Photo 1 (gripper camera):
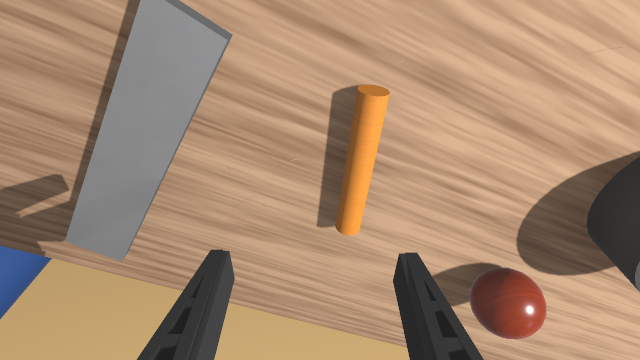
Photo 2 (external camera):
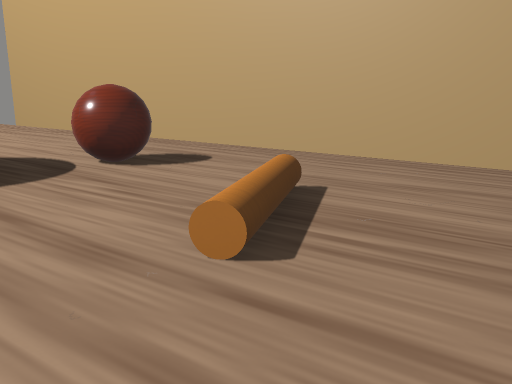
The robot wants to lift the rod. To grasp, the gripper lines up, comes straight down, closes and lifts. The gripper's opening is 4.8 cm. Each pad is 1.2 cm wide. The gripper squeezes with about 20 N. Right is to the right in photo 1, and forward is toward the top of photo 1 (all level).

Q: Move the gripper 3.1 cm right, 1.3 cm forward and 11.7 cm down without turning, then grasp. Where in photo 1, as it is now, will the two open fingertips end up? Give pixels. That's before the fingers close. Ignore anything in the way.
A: [329, 83] and [415, 85]

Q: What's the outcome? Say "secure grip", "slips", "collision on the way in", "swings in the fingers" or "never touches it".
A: secure grip

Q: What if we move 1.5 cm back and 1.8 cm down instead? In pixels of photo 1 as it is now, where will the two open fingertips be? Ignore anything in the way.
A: [249, 253] and [381, 255]

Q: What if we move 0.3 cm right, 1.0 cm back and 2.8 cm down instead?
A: [260, 223] and [386, 225]
